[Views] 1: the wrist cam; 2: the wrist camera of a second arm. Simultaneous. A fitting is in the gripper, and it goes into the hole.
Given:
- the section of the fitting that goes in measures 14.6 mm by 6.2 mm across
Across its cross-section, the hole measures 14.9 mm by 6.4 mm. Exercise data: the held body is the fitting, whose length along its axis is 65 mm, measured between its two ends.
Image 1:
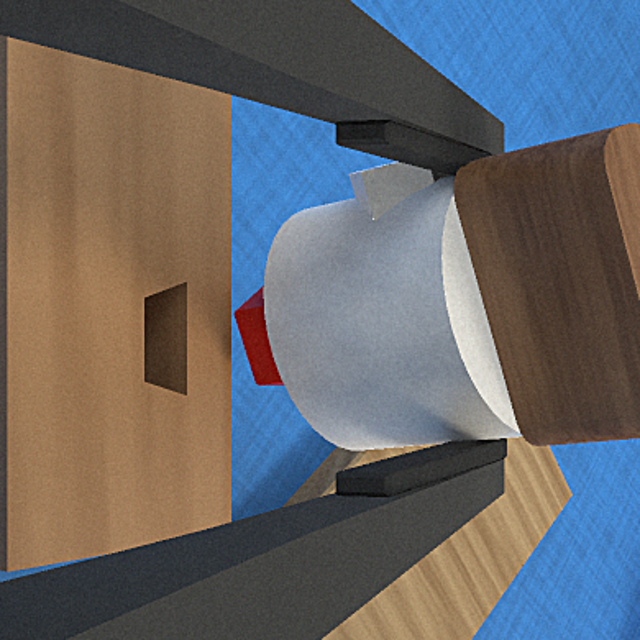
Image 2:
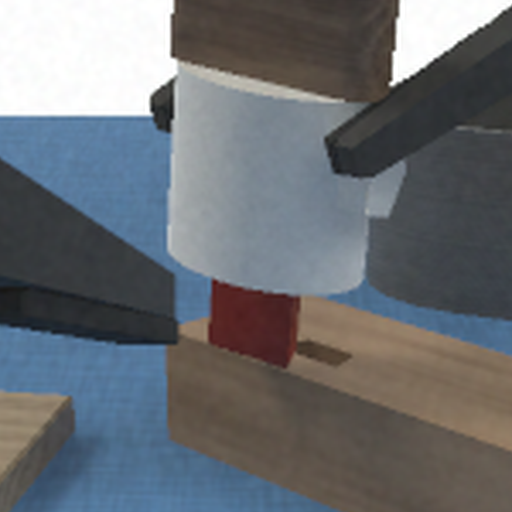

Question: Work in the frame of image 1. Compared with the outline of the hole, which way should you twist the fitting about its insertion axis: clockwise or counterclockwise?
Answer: Twist it clockwise.
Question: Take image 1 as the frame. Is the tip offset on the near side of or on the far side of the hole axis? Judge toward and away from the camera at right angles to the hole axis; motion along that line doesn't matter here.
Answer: far side
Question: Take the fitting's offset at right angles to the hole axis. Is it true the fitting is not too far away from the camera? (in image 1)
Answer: No
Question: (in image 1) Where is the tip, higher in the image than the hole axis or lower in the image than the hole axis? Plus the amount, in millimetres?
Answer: lower, 0.1 mm
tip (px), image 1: (260, 342)
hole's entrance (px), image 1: (165, 339)
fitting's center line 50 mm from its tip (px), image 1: (553, 296)
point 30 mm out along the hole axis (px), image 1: (330, 342)
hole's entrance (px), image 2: (318, 351)
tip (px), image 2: (257, 350)
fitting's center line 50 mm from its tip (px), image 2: (281, 34)
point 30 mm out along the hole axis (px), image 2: (318, 169)
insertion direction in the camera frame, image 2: [-0.02, 0.93, 0.38]
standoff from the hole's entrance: 3.0 mm
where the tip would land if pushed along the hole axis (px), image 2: (257, 369)
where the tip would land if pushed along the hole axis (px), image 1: (245, 341)
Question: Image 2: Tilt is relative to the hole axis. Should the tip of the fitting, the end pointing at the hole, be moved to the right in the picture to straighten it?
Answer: Yes
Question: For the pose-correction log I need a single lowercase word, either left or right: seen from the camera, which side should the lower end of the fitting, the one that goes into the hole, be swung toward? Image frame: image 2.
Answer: right
